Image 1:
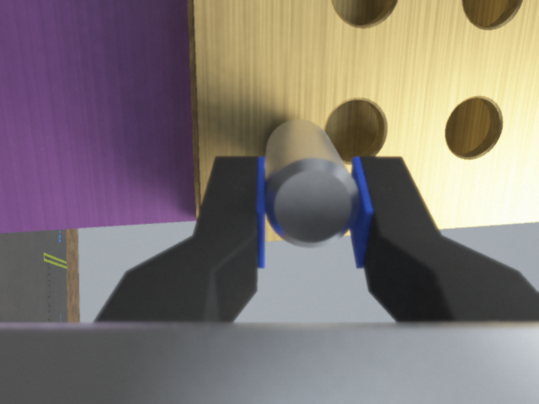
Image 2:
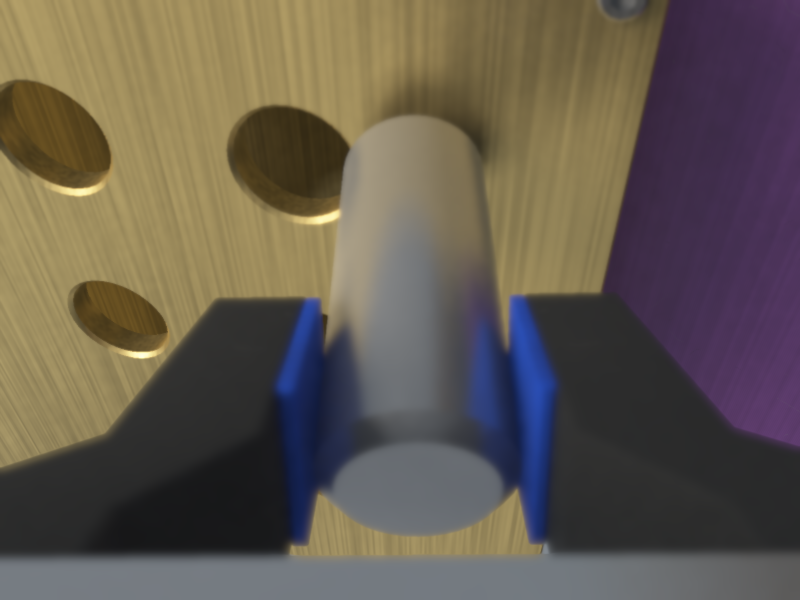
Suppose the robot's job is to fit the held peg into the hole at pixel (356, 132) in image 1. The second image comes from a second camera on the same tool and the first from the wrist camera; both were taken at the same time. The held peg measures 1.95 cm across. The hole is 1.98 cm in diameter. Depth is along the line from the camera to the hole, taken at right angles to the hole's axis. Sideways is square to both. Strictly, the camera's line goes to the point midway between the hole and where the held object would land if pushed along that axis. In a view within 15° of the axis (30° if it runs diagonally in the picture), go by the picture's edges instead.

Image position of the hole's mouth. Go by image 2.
[293, 167]
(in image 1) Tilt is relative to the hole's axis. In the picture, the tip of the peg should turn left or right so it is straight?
left
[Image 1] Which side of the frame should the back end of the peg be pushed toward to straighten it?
Right
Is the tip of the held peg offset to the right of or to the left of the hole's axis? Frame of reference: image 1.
left
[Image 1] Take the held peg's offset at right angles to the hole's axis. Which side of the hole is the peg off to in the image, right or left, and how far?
Left, 19.5 mm
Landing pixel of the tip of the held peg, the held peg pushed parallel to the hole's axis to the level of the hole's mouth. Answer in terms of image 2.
[418, 156]
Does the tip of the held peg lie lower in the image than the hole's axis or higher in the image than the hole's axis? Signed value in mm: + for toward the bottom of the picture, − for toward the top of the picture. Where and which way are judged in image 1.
4.2
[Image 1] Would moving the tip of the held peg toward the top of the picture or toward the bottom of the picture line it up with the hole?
up
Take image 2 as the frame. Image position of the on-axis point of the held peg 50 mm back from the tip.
[417, 470]
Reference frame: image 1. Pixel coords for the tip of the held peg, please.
[298, 150]
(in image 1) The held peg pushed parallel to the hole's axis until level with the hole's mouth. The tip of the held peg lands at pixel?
[295, 148]
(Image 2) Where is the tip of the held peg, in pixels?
[413, 169]
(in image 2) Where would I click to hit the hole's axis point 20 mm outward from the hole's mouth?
[247, 249]
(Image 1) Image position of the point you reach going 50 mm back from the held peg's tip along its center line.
[311, 203]
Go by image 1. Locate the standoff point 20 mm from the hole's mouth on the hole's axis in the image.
[382, 145]
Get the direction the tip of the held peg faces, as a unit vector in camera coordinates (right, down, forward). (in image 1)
[0.00, -0.32, 0.95]
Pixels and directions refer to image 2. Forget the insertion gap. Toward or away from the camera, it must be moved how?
Away from the camera
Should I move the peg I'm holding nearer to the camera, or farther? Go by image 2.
I should move it farther.
